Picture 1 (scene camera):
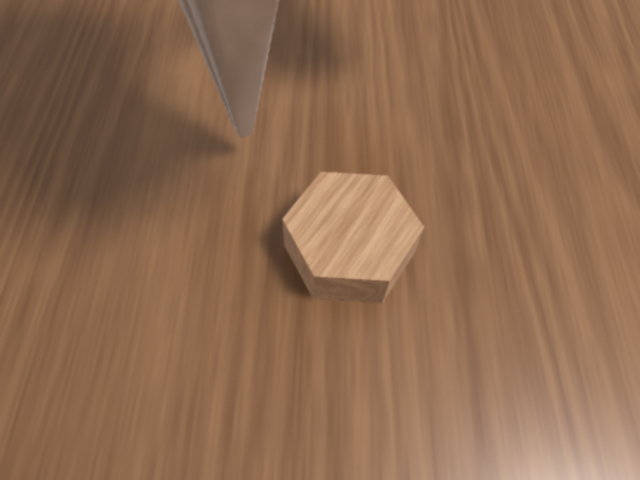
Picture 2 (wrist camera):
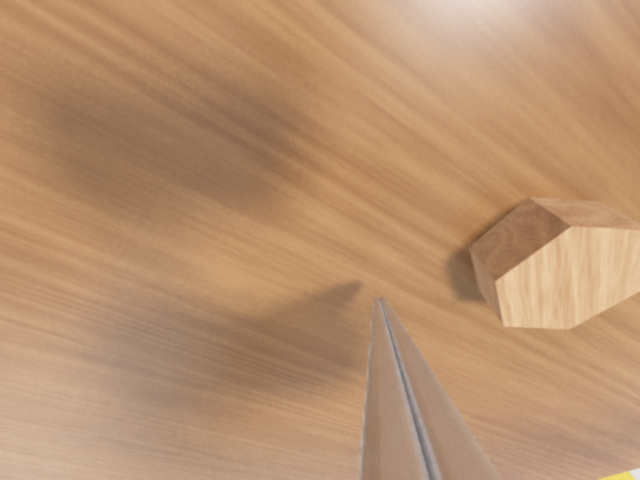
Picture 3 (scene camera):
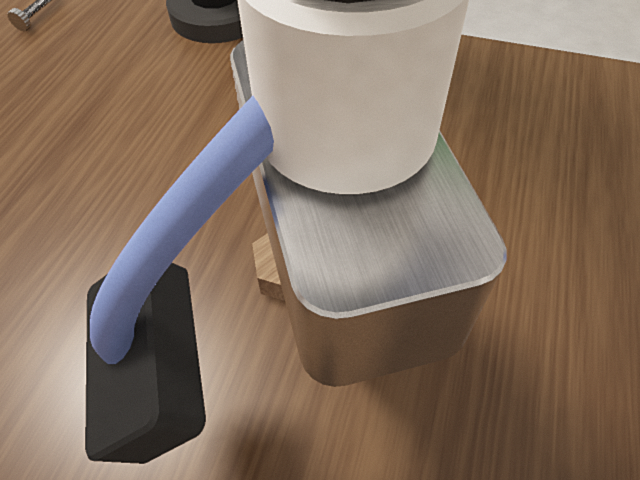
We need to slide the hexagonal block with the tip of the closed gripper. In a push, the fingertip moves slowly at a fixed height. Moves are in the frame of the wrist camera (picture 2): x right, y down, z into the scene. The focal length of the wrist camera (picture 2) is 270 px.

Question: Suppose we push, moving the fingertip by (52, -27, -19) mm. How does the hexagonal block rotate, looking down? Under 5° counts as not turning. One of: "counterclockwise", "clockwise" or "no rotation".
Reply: clockwise
